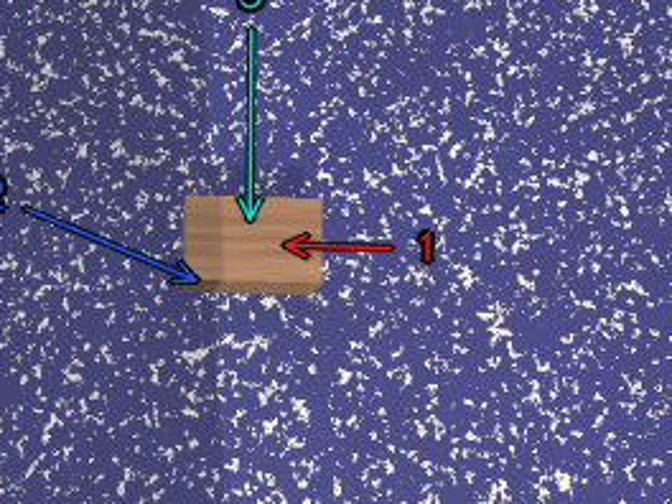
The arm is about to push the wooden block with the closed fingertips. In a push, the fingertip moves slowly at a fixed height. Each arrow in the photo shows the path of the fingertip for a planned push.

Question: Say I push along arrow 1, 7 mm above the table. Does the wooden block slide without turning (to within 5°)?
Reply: Yes
